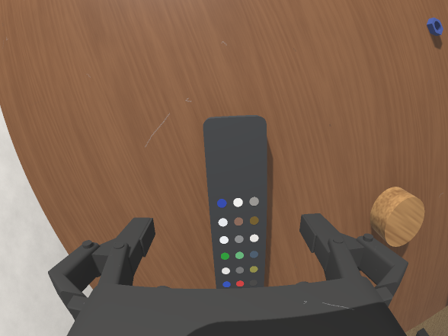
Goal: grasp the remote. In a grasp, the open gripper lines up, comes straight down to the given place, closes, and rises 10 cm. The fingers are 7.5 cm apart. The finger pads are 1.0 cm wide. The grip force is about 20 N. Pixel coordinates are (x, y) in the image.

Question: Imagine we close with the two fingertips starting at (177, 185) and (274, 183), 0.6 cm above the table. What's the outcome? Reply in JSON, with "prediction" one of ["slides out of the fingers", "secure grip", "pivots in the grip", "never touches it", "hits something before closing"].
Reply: {"prediction": "secure grip"}
